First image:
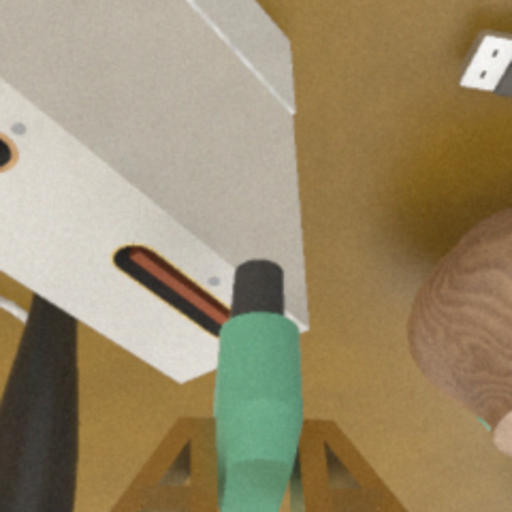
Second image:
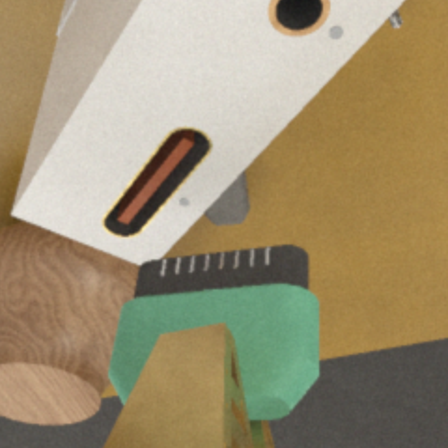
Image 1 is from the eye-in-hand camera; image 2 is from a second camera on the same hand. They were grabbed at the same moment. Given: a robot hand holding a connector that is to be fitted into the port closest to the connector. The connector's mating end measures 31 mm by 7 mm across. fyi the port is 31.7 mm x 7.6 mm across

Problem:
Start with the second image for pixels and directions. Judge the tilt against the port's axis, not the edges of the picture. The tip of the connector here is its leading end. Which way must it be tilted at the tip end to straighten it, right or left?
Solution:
left
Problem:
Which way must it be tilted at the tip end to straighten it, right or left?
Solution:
left
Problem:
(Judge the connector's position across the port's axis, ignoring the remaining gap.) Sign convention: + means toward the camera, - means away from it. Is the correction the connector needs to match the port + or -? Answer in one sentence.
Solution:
The correction is +.
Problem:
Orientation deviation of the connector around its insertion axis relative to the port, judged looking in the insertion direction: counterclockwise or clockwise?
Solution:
clockwise
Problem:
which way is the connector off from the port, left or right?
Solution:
right
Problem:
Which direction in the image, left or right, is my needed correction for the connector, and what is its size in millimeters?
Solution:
Left, 12.9 mm
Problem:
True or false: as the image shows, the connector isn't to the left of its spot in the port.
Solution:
True
